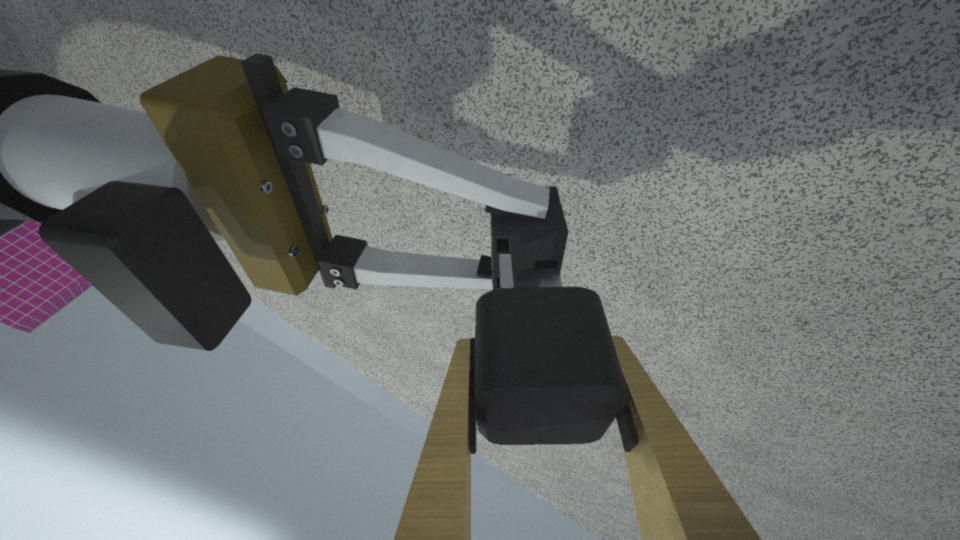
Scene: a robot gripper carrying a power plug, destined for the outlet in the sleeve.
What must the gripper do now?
It's lined up and straight, so push it straight in.
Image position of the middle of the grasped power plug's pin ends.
[529, 278]
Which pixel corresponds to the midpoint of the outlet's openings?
[527, 265]
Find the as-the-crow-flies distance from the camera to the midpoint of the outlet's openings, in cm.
14.1 cm
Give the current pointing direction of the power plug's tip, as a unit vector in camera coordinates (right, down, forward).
[0.00, -0.74, 0.68]
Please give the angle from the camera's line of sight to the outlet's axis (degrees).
47.3
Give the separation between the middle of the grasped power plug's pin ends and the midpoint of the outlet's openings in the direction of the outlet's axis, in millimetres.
7.0
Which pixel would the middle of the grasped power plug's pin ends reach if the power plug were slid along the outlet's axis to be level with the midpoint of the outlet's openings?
[527, 265]
